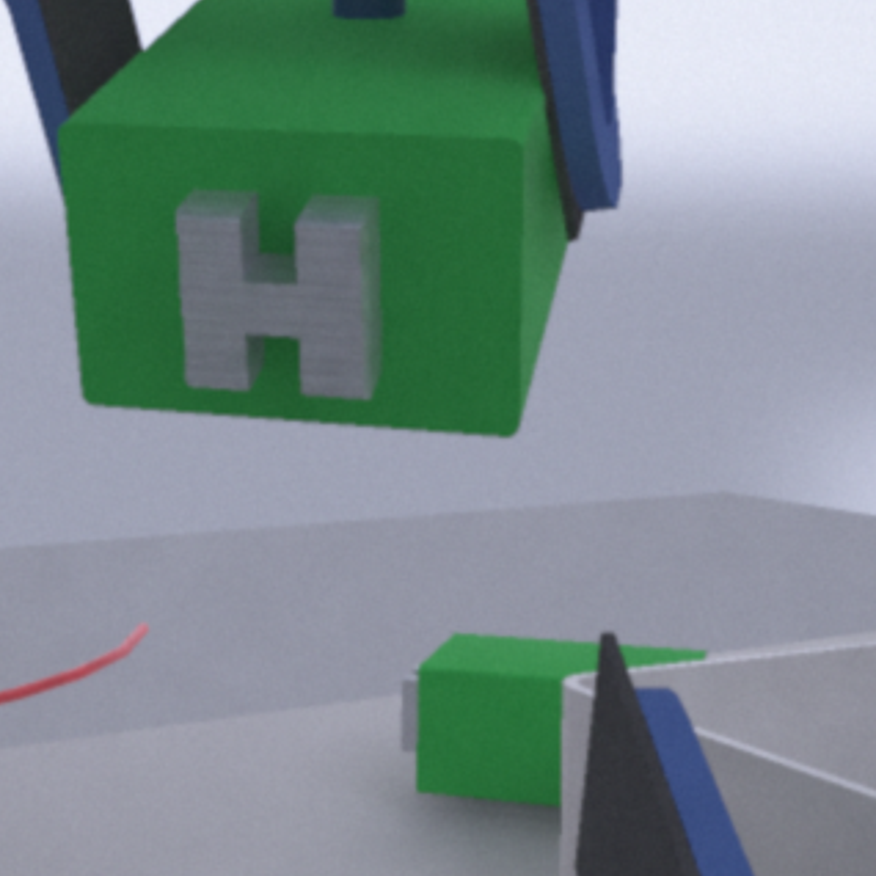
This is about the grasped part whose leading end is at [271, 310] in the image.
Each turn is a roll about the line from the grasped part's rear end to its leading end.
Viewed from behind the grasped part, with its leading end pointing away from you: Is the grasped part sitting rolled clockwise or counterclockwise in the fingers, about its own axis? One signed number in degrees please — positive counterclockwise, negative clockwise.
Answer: +10
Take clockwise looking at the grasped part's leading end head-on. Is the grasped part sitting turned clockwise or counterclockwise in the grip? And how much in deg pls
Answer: 10° clockwise
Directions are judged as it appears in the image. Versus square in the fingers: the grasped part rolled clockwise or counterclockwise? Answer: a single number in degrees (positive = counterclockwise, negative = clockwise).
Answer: -10
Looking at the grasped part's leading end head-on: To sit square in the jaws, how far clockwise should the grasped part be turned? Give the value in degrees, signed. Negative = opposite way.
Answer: -10
